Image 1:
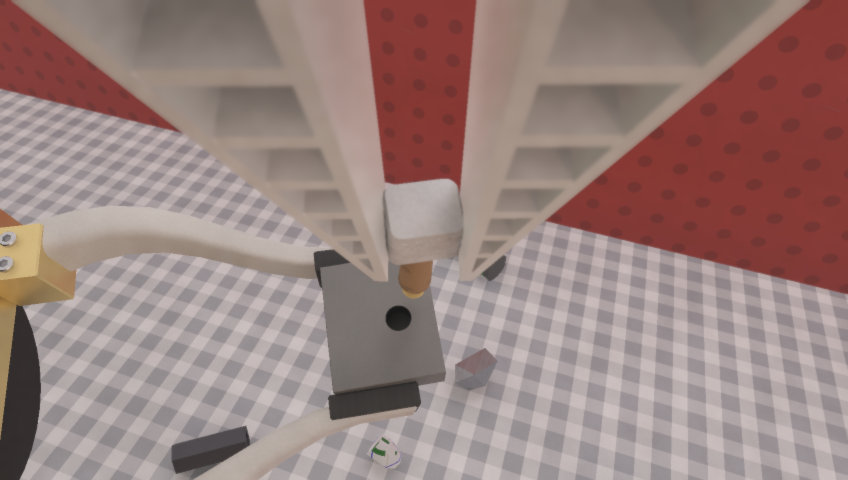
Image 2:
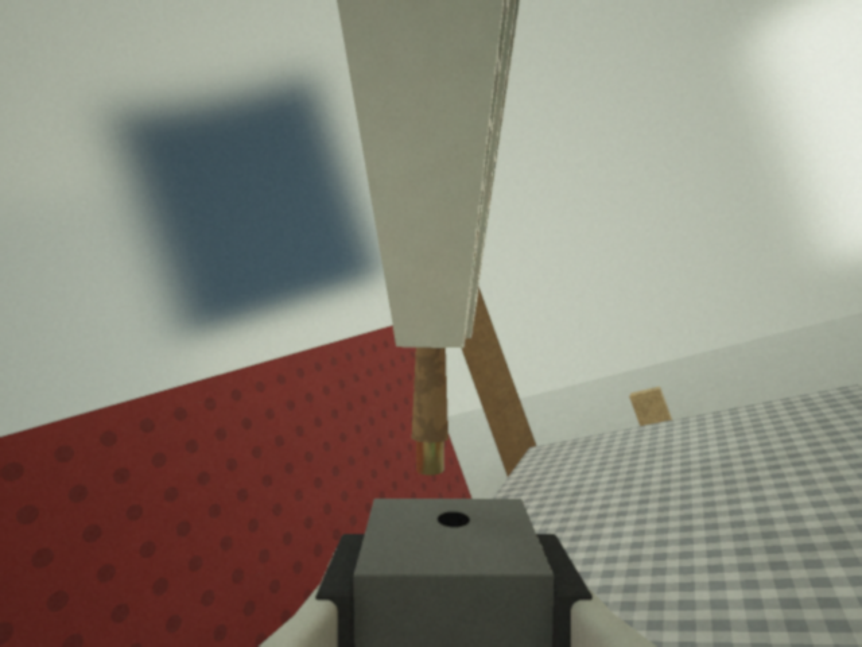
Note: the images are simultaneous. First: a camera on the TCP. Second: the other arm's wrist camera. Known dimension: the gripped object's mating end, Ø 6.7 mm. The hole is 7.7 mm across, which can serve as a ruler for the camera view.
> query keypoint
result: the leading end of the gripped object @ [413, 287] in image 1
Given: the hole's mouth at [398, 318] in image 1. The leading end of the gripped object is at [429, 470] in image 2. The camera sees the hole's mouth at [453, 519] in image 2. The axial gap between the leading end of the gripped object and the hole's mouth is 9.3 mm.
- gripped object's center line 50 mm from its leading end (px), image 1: [424, 208]
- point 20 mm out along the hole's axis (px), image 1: [394, 298]
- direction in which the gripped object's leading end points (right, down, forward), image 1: [-0.06, 0.39, 0.92]
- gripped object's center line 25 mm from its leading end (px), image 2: [430, 367]
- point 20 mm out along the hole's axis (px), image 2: [453, 434]
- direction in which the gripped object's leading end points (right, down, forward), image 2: [-0.01, 1.00, 0.02]
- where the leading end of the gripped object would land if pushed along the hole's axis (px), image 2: [429, 507]
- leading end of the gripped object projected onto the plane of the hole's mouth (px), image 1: [414, 297]
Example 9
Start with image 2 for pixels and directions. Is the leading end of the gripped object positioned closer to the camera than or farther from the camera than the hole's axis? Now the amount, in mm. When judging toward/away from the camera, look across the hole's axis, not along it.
farther, 5.5 mm
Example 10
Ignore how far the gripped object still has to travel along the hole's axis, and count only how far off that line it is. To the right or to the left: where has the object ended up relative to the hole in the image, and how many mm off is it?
To the left, 5.6 mm
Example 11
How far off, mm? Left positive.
5.6 mm
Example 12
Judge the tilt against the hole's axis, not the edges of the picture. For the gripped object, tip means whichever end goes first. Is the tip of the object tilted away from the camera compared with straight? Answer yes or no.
no
